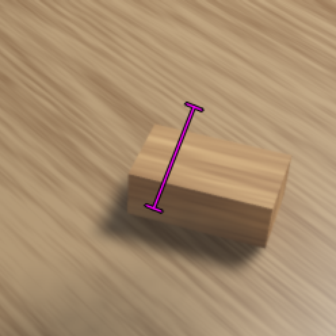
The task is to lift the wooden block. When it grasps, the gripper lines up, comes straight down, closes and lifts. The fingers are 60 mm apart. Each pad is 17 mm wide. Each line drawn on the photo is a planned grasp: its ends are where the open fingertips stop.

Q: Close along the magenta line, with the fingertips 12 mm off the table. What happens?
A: It's held firmly, and lifts cleanly.
